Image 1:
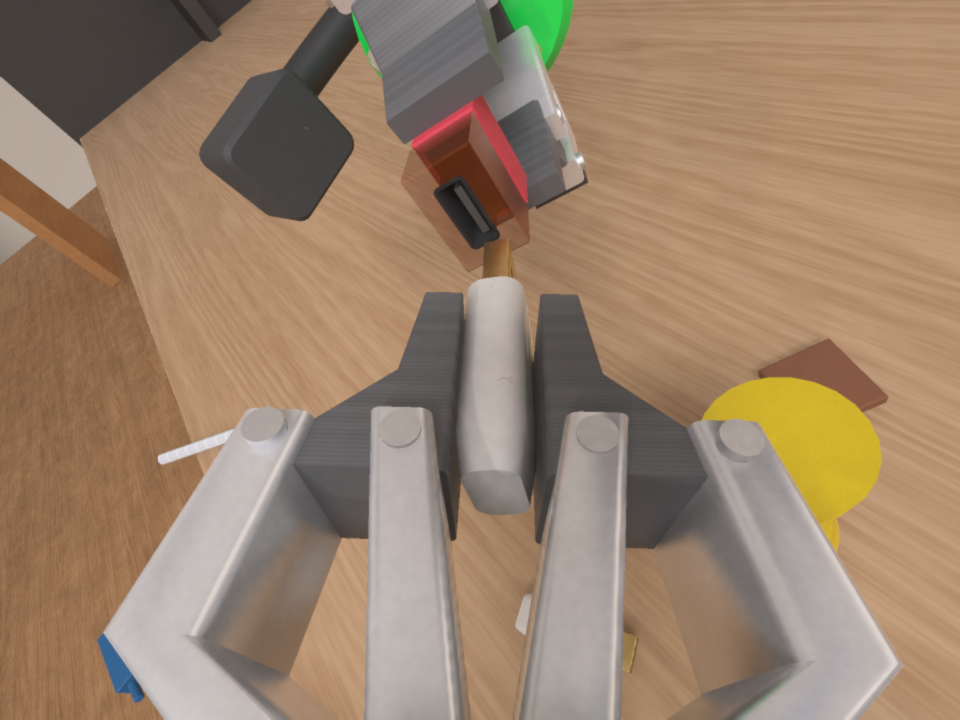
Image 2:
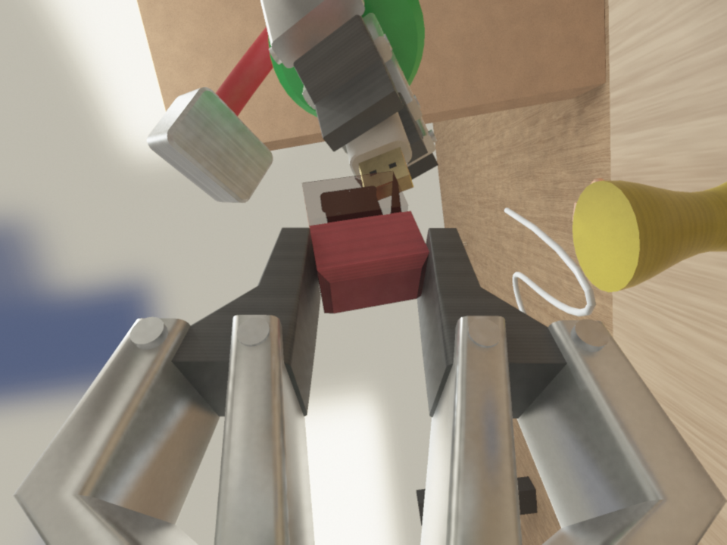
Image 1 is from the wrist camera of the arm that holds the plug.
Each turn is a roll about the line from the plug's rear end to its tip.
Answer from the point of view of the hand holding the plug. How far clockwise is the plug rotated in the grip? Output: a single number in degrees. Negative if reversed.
-11
